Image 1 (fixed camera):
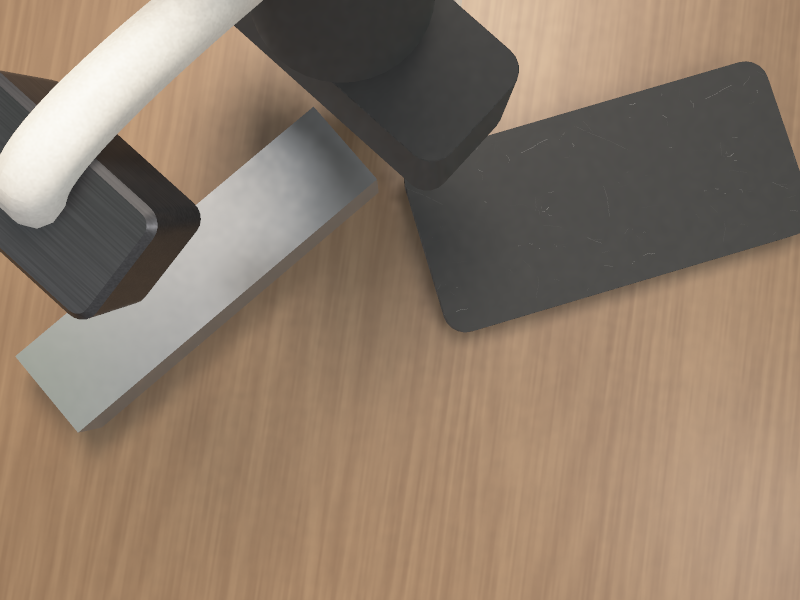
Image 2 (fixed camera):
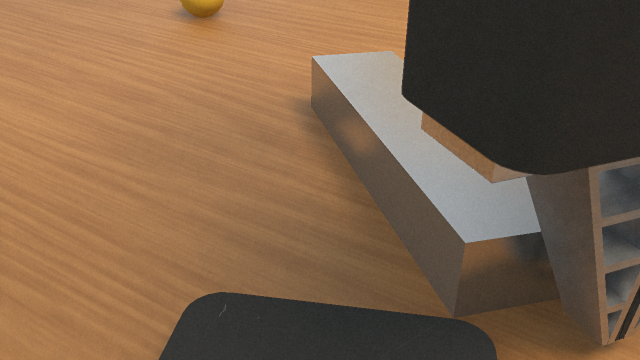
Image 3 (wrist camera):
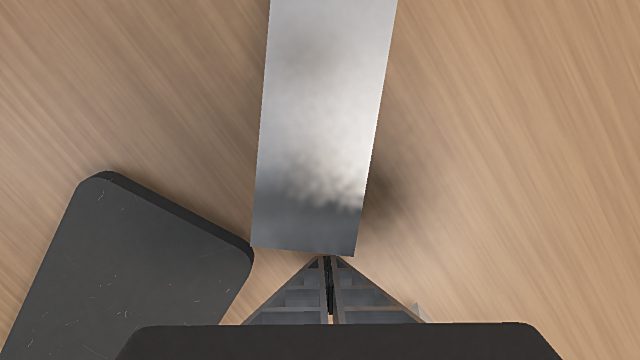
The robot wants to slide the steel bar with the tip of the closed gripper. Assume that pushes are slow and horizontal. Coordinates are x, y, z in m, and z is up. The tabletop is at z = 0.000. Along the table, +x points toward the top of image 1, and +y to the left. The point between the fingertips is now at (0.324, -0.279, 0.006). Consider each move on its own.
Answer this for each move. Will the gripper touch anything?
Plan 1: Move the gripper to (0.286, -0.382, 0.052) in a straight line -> No
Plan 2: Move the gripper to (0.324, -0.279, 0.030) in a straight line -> No
